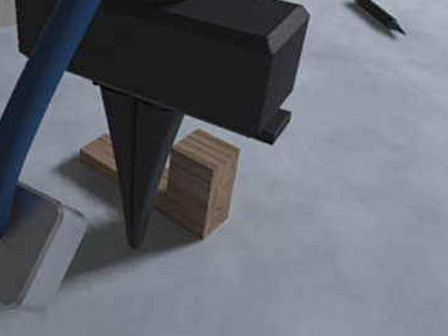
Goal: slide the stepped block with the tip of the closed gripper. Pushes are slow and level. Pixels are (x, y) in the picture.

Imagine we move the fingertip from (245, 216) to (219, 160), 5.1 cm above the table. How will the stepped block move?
It slides, and turns counterclockwise by about 10° (seen from above).
